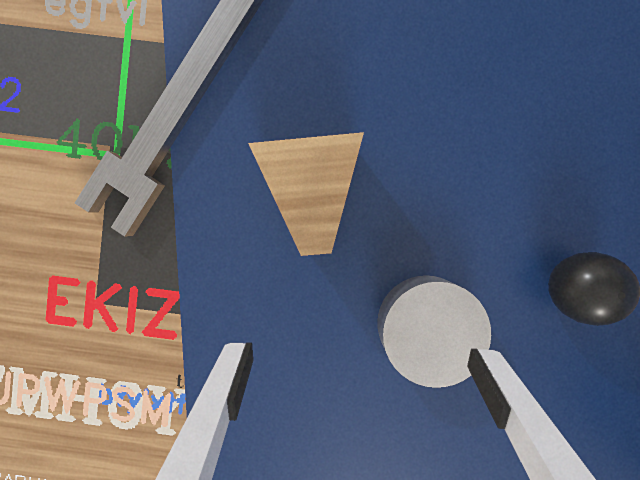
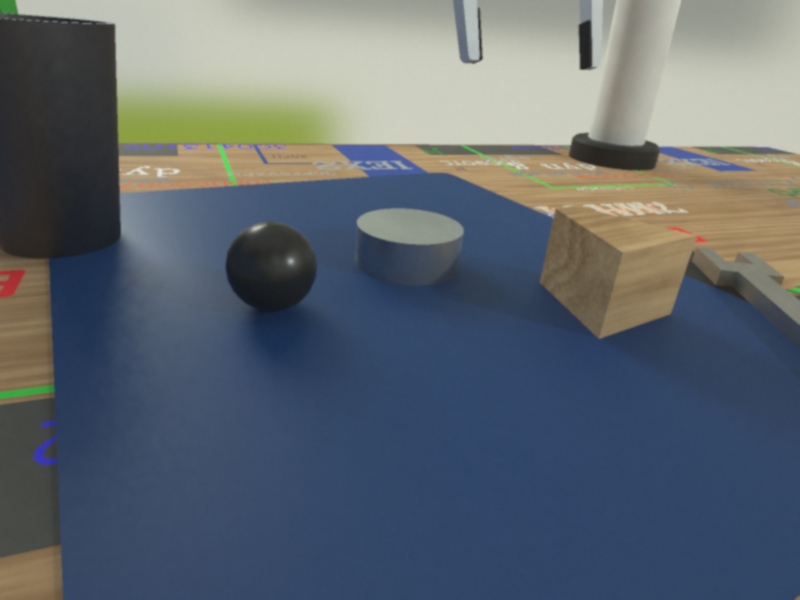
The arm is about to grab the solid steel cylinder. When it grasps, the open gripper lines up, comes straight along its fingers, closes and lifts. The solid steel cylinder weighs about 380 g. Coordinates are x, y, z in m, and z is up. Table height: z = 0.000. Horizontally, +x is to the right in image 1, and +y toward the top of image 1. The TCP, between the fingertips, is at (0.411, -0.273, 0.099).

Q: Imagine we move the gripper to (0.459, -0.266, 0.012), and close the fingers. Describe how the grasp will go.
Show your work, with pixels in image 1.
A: Open fingertips: (378, 278) and (495, 281)
Their height above the table: 0.012 m
Way in: clear.
The fingers overlap it by 0.011 m from their tips.
They meet a corner or a slope.
That's too steep for friction to hold.
Answer: It slips out as the fingers close.
